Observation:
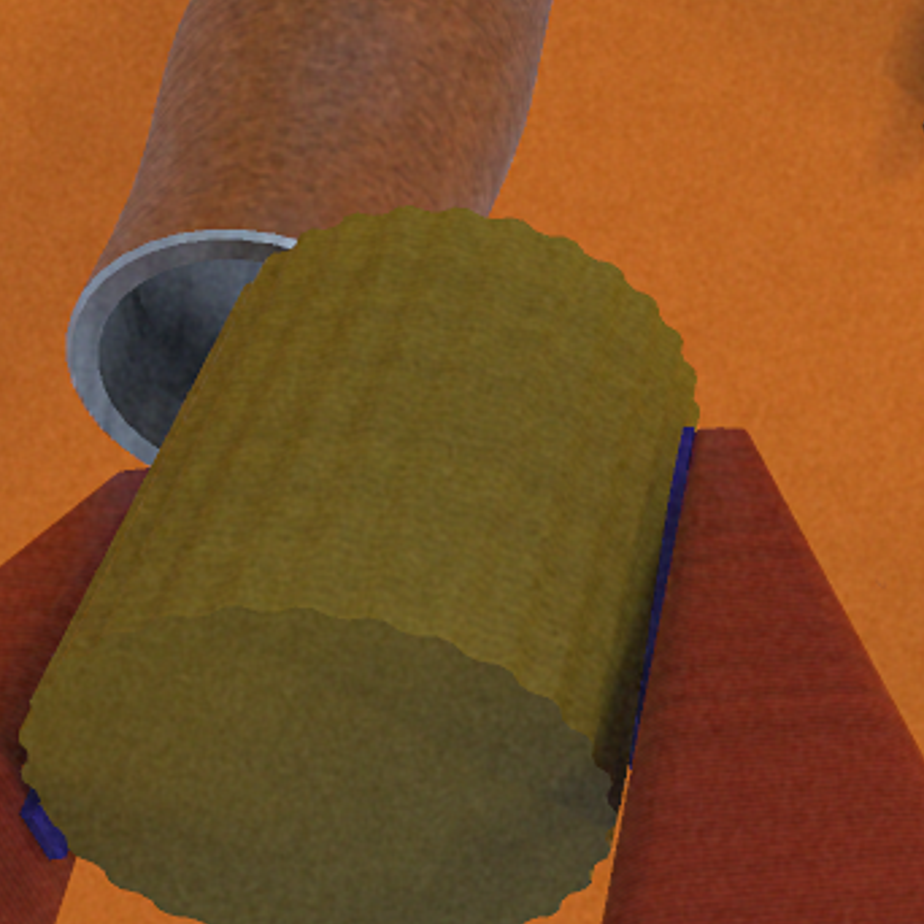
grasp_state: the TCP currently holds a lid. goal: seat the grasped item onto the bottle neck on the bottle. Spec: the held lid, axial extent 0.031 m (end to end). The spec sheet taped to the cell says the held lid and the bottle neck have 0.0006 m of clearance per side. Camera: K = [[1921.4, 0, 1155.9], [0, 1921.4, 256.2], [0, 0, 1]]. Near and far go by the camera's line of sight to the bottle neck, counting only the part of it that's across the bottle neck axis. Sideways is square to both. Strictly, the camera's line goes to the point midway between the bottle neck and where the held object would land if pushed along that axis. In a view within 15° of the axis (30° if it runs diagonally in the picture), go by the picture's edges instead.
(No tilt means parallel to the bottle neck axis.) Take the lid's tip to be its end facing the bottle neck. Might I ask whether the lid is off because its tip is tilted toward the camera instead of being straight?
Yes
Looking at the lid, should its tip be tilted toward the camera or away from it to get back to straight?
away
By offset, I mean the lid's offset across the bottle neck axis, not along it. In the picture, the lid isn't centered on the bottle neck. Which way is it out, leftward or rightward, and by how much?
Rightward, 12.8 mm
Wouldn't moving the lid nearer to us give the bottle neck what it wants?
No
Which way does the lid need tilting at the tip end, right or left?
Left
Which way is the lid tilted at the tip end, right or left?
Right
